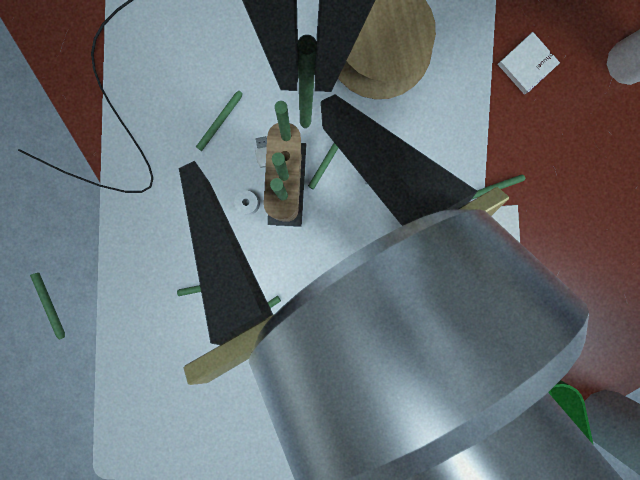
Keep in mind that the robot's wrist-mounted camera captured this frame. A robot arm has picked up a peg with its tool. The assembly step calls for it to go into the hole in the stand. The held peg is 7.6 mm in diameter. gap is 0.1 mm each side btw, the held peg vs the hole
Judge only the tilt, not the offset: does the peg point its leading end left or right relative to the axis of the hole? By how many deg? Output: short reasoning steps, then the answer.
Leading end at [305, 124]
50 mm back along its center line: [306, 82]
If it were straight, that would be at [306, 82]
The difference has a component of 0.0 px left
At about 2.09 px/mm, that's 0.0 / 2.09 = 0.0 mm
Its rear end leans asin(0.0 / 50) = 0° that way
Answer: 0°
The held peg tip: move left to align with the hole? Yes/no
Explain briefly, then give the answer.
Leading end at [305, 124], hole at [285, 155]
Gap along the axis ≈ 23.1 mm
Pushed straight in, it lands at [305, 137]
Its miss has a component of 21.8 px right
Scale that way ≈ 1.32 px/mm
Offset = 21.8 / 1.32 = 16.5 mm
Answer: Yes
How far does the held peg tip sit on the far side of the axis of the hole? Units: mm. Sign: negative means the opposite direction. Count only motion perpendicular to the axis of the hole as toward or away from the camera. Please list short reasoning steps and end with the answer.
Leading end at [305, 124], hole at [285, 155]
Gap along the axis ≈ 23.1 mm
Pushed straight in, it lands at [305, 137]
Its miss has a component of 17.1 px away from the camera
Scale that way ≈ 1.33 px/mm
Offset = 17.1 / 1.33 = 12.9 mm
Answer: 12.9
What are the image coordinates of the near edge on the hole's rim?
[285, 161]
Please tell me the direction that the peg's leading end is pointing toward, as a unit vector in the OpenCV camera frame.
[-0.01, -0.02, 1.00]
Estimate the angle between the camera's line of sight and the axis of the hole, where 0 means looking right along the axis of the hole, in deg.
16°
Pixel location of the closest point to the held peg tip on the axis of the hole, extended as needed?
[282, 146]
